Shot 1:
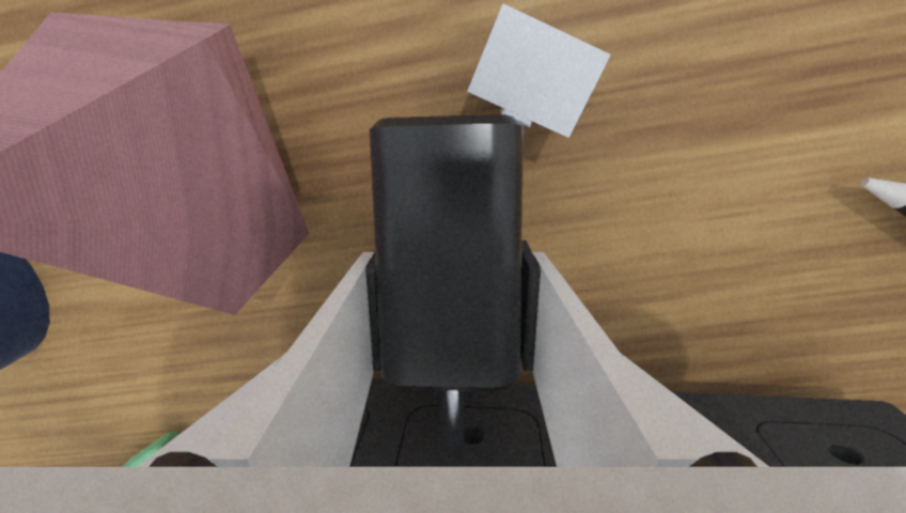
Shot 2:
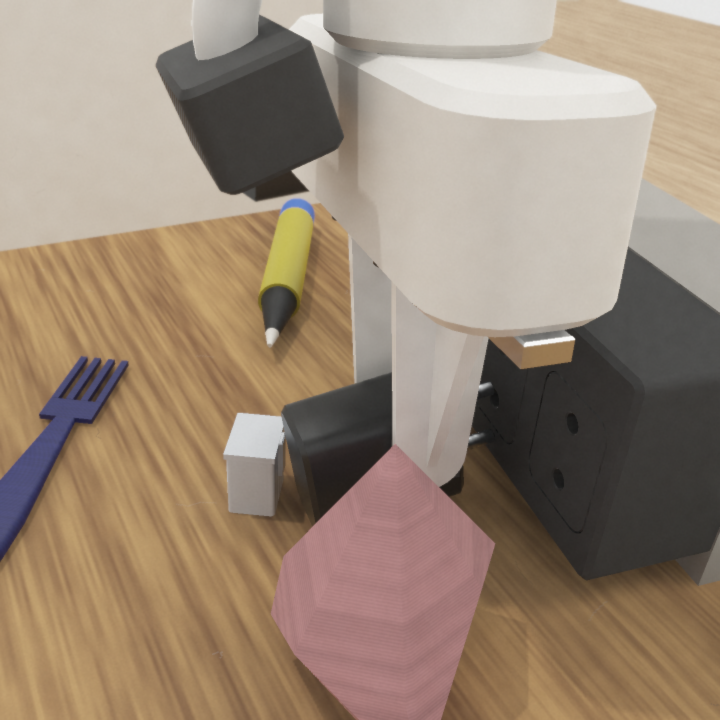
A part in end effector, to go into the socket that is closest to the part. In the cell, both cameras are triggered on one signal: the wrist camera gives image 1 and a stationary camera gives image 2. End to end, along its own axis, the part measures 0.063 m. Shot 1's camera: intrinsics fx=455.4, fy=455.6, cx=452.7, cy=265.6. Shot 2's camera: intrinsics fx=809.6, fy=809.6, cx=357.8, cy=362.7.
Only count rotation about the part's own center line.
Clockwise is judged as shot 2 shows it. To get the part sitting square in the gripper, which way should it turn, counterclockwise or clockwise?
counterclockwise
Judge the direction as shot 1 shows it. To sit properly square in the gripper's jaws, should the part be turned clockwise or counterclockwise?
counterclockwise
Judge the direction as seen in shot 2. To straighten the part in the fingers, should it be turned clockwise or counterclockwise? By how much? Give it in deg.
counterclockwise, 4°
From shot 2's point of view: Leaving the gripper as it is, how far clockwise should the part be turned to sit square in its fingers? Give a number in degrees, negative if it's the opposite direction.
-4
